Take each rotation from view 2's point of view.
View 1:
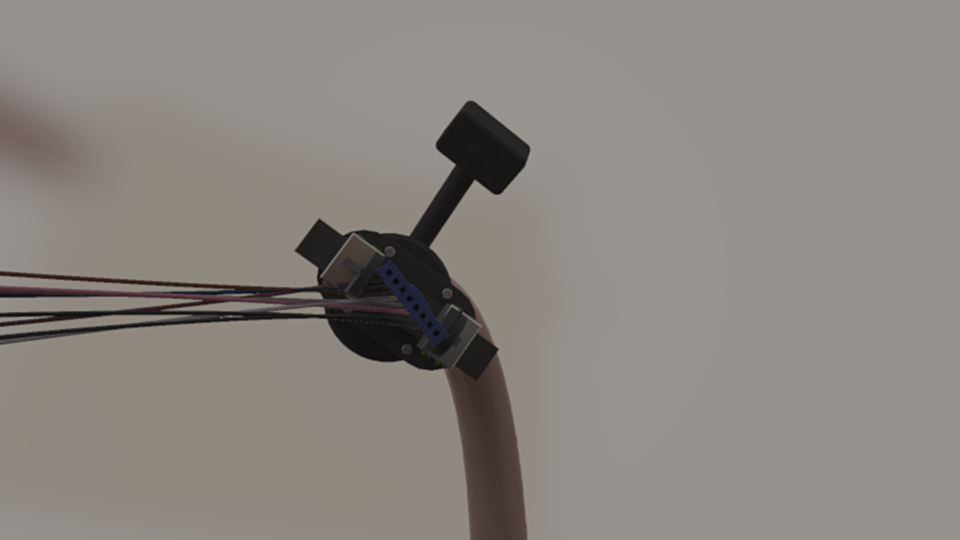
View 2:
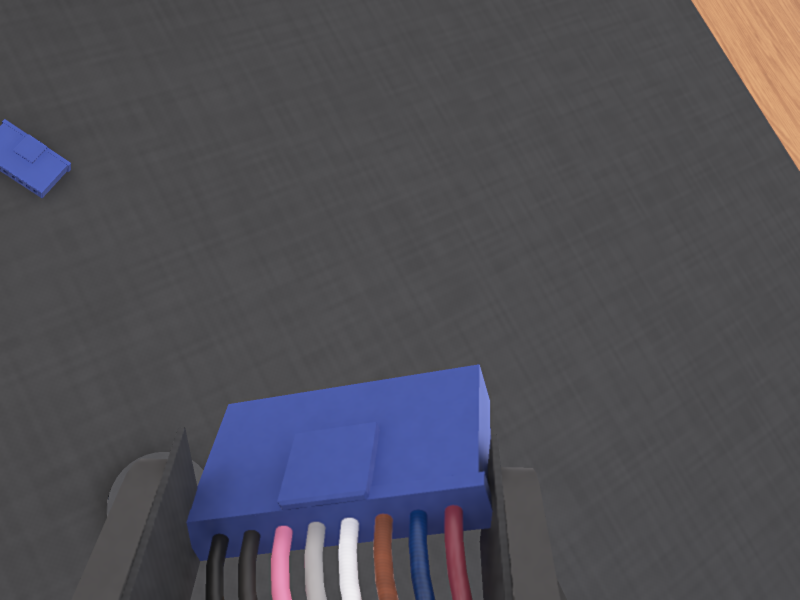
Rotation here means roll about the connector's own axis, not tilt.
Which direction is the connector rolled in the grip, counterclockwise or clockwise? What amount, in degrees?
16 degrees counterclockwise
